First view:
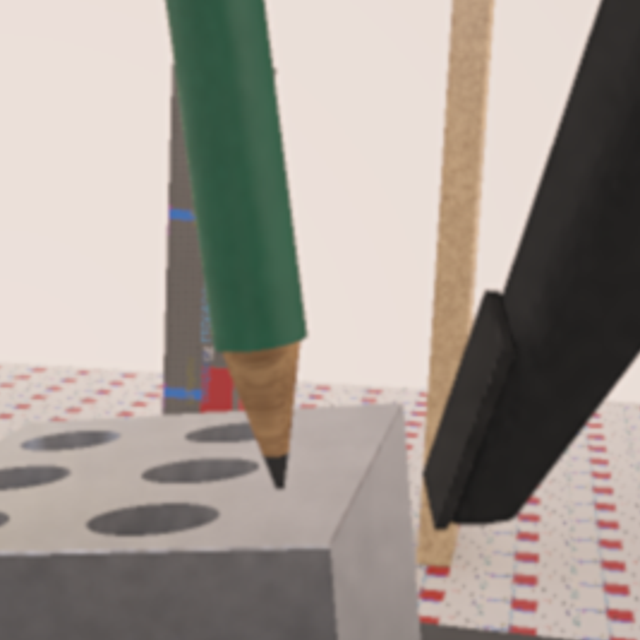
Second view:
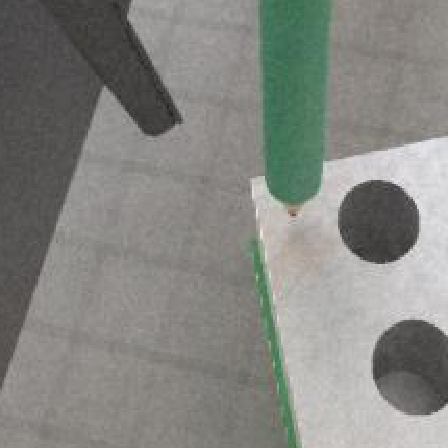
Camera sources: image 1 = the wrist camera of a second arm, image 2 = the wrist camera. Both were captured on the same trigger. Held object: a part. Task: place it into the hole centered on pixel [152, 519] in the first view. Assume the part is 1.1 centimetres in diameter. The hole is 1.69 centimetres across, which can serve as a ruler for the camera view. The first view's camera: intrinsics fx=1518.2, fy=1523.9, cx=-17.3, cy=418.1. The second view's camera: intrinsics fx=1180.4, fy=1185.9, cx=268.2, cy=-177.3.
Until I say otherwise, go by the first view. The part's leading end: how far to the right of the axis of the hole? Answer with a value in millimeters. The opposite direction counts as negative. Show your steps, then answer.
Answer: Leading end at (280,488), hole at (152,519)
Gap along the axis ≈ 4.2 mm
Pushed straight in, it lands at (283,522)
Its miss has a component of 129.9 px to the right
Scale that way ≈ 8.25 px/mm
Offset = 129.9 / 8.25 = 15.7 mm
Answer: +15.7

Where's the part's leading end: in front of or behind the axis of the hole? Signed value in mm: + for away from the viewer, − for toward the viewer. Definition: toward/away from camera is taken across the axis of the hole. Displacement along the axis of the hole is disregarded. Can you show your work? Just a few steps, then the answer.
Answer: The first view: leading end at (280,488), hole at (152,519)
The second view: leading end at (292,214), hole at (378,220)
Let g be the gap along the axis, d the offset away from the first view's camera, and s the offset to the right in the first view
s ≈ 15.8 mm
In the first view it looks 2.2 mm out along the axis: 0.97 g + 0.23 d - 0.01 s = 2.2
In the second view it looks -1.5 mm out along the axis: 0.31 g - 0.78 d - 0.54 s = -1.5
Solving: g = 4.2 mm, d = -7.4 mm
Answer: -7.4

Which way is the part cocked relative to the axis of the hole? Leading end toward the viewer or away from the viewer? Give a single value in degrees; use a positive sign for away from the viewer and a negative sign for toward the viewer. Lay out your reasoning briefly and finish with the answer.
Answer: If it were straight, the part would be seen about 77° from end-on
It's seen about 74° from end-on
Its rear end leans 77 - 74 = 3° toward the viewer, so its leading end points away from the viewer
Answer: +3

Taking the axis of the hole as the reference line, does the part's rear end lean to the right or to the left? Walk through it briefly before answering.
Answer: Leading end at (280,488)
50 mm back along its center line: (222,61)
If it were straight, that would be at (243,59)
The difference has a component of 21.8 px to the left
At about 8.98 px/mm, that's 21.8 / 8.98 = 2.4 mm
Its rear end leans asin(2.4 / 50) = 3° that way, so its leading end points to the right
Answer: left
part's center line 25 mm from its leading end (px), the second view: (293,160)
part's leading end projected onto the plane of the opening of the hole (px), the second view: (293,220)

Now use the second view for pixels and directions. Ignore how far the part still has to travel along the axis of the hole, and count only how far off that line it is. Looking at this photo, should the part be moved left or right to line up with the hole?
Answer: It should be moved right.

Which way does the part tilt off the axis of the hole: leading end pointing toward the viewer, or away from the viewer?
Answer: toward

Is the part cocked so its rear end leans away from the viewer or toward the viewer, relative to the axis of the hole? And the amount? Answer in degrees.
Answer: away, 4°
